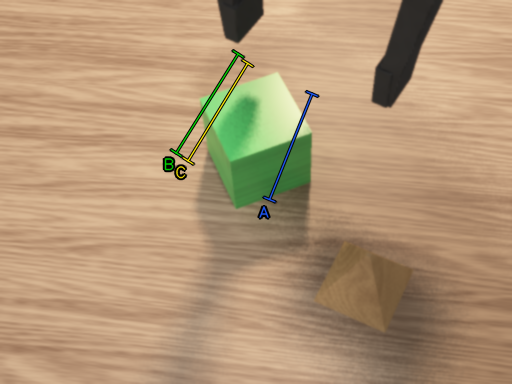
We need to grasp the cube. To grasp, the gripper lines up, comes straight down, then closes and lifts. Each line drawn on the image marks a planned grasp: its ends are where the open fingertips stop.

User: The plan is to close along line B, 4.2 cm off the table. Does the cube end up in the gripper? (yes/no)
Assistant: no
